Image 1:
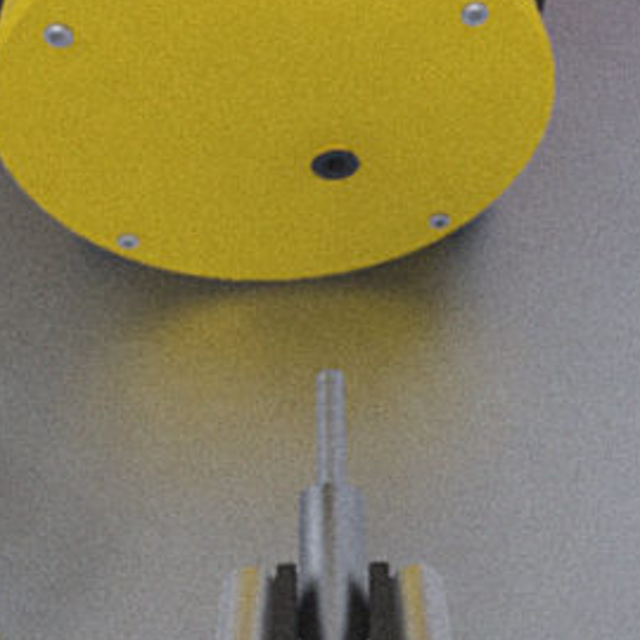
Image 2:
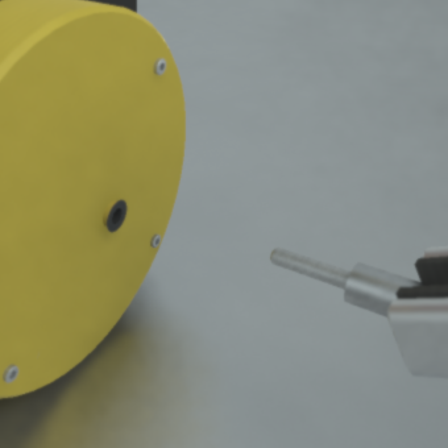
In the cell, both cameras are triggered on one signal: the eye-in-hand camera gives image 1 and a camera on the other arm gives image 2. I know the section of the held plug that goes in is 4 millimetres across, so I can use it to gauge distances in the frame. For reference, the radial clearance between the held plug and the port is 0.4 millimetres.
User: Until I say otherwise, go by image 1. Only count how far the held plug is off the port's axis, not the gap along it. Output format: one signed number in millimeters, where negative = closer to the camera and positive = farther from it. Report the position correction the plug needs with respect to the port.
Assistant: 10.9

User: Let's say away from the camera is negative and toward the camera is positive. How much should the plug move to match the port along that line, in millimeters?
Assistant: -10.9 mm

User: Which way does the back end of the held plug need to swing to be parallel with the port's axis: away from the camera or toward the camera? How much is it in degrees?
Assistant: Away, 5 degrees

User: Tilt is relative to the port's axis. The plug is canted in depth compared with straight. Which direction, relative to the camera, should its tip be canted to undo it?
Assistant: Toward the camera

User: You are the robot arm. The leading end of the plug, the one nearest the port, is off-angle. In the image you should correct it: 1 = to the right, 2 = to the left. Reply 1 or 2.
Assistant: 2

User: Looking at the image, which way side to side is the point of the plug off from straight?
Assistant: Right
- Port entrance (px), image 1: [335, 165]
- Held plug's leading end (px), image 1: [330, 373]
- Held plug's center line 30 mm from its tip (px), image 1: [333, 598]
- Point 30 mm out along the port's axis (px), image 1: [349, 302]
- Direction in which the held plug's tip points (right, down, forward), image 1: [-0.01, -0.69, 0.73]
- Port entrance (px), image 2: [117, 216]
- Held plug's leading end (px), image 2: [273, 254]
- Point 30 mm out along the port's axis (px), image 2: [212, 254]
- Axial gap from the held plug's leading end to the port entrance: 47.2 mm
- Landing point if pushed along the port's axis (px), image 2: [106, 191]
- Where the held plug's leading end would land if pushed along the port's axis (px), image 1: [311, 130]
